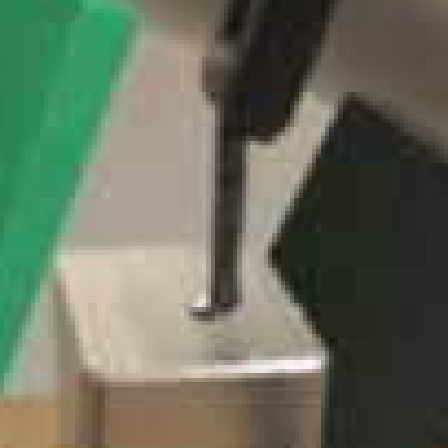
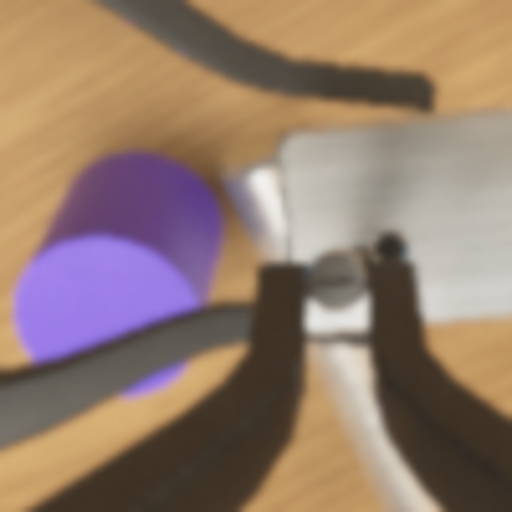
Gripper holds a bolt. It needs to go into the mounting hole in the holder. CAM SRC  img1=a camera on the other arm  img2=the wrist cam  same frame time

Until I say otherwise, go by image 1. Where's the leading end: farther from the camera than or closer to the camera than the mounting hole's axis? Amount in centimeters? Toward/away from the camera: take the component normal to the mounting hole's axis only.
Closer, 0.30 cm

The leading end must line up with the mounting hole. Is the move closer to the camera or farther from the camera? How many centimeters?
Farther, 0.30 cm

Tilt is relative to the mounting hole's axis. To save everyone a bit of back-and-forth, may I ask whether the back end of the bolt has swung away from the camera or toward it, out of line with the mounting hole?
Toward

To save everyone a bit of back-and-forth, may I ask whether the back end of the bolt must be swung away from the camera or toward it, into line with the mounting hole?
Away
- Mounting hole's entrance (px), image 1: (210, 310)
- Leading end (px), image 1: (224, 308)
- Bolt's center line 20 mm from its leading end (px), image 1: (233, 90)
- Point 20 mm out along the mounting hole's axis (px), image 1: (222, 96)
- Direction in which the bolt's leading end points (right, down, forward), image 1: [-0.01, 0.76, 0.64]
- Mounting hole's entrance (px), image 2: (390, 248)
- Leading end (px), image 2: (360, 257)
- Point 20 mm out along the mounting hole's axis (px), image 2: (388, 273)
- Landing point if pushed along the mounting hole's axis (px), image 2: (360, 255)
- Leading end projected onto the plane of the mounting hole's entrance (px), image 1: (223, 325)
